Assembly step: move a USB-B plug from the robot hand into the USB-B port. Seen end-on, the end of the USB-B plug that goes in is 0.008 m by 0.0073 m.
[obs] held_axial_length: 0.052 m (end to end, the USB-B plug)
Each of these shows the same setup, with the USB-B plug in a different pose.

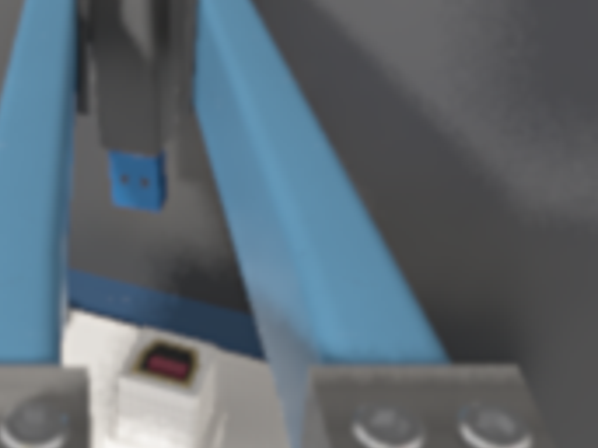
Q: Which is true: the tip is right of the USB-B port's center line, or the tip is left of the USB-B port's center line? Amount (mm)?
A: Left, 5.1 mm

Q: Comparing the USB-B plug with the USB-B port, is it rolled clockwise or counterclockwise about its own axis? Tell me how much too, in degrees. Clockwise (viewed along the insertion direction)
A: Clockwise, 1°

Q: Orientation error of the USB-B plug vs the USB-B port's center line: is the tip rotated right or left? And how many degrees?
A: Right, 5°
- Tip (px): (143, 196)
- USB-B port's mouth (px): (168, 361)
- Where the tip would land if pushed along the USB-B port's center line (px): (139, 333)

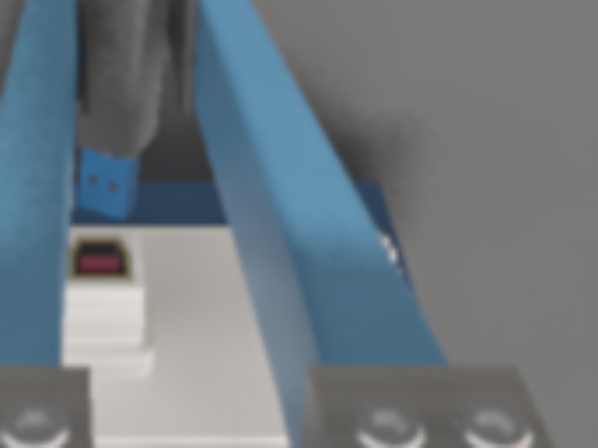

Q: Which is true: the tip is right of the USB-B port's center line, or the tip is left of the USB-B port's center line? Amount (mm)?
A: Right, 1.3 mm

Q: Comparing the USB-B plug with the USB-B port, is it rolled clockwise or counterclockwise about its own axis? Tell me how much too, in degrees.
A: Clockwise, 26°

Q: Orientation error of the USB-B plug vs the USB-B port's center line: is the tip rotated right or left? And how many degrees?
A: Left, 3°
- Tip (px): (109, 203)
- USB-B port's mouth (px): (99, 259)
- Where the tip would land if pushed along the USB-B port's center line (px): (108, 236)

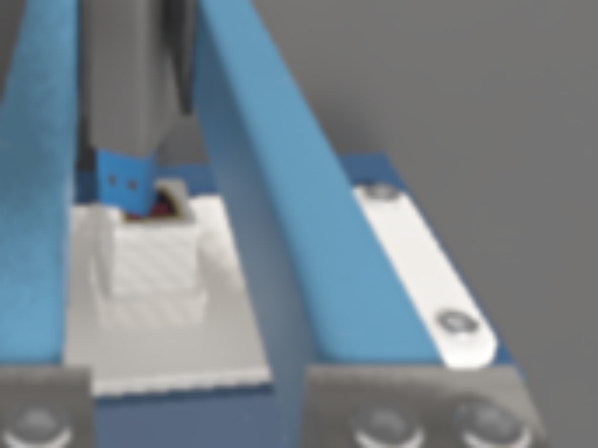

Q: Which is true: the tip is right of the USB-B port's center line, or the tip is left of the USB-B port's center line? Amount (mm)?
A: Left, 3.1 mm

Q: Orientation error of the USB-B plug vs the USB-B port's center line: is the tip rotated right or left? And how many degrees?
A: Right, 2°
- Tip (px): (130, 199)
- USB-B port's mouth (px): (149, 204)
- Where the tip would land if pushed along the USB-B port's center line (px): (130, 212)

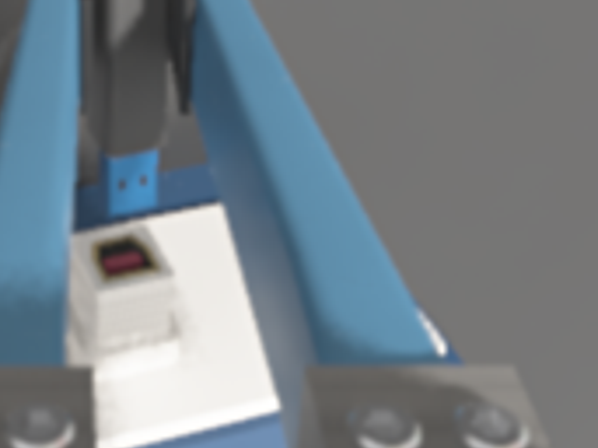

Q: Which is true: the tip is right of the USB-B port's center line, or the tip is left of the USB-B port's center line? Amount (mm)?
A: Left, 0.6 mm

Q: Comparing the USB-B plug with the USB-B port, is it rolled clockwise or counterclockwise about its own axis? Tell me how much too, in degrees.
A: Counterclockwise, 2°

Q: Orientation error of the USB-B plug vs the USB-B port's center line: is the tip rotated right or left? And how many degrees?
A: Right, 3°
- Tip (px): (123, 199)
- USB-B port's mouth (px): (122, 257)
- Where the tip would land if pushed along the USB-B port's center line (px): (119, 250)

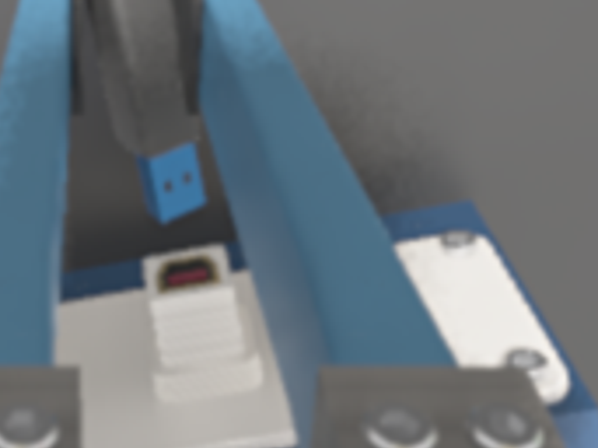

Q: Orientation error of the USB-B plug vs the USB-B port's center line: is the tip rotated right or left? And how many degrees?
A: 0°
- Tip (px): (172, 205)
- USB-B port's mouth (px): (186, 272)
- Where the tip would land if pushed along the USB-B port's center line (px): (189, 287)

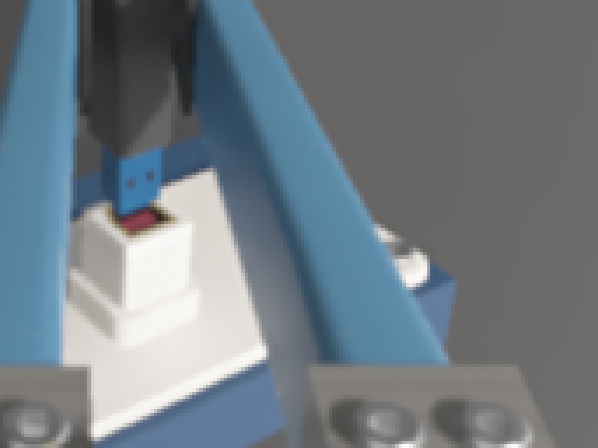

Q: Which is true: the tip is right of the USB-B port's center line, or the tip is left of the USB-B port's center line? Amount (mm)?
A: Left, 1.8 mm

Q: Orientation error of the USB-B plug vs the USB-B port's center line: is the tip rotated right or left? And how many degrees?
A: Right, 2°
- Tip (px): (128, 196)
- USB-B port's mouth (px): (137, 215)
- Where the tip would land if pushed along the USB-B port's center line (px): (126, 226)

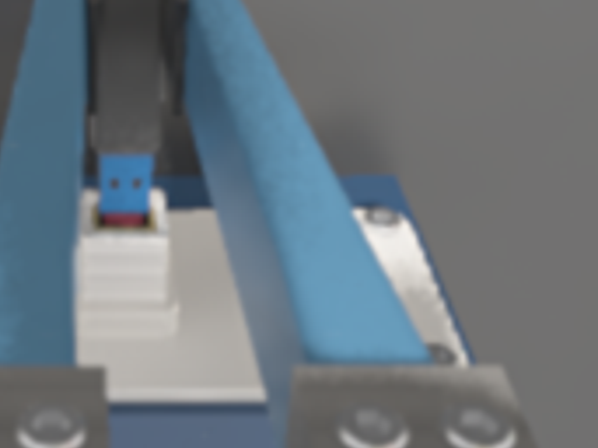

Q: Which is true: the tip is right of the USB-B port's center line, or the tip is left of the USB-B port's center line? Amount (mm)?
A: 0.0 mm

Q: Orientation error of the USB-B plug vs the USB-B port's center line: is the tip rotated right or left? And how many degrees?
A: 0°
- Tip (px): (123, 199)
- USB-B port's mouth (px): (123, 213)
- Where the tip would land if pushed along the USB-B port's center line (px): (123, 213)

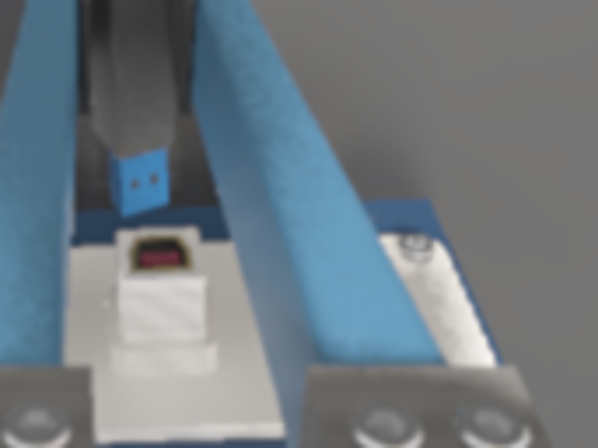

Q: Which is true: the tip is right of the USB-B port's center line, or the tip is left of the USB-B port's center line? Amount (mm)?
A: Left, 3.8 mm

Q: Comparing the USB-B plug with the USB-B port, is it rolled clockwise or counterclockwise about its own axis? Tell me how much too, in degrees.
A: Counterclockwise, 22°

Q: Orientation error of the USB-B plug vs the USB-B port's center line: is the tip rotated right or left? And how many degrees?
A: Right, 1°
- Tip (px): (135, 199)
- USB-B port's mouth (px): (159, 253)
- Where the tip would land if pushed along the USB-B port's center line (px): (137, 251)
